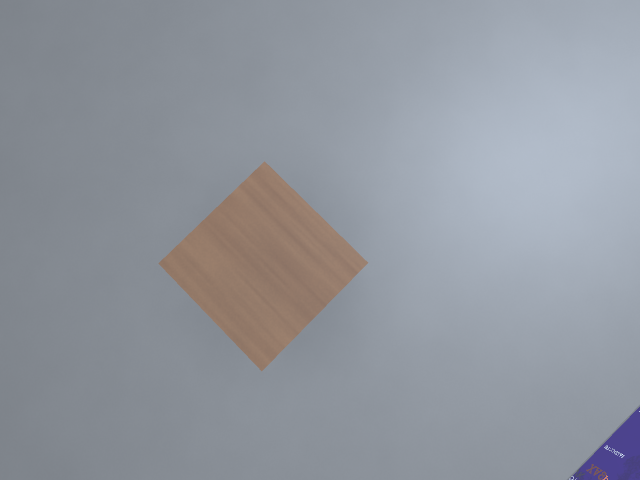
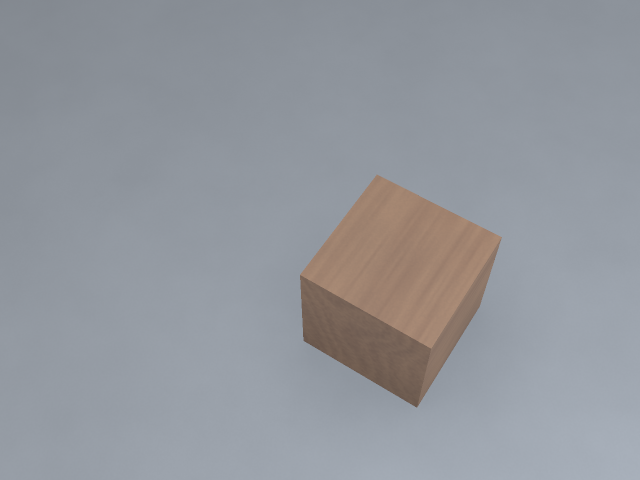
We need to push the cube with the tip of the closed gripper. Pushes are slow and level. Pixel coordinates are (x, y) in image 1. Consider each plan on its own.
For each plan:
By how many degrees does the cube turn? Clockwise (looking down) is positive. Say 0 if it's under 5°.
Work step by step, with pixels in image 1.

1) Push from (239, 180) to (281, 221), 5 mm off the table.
Center of mass: (272, 267)
Looking along the push, its line passes 18 mm left of the center of mass.
Pushing on the left turns it clockwise.
Answer: 27

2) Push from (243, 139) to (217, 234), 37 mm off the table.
Center of mass: (272, 267)
Looking along the push, its line passes 24 mm right of the center of mass.
Pushing on the right turns it counterclockwise.
Answer: -17

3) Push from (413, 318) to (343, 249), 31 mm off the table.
Center of mass: (272, 267)
Looking along the push, its line passes 27 mm right of the center of mass.
Pushing on the right turns it counterclockwise.
Answer: -21
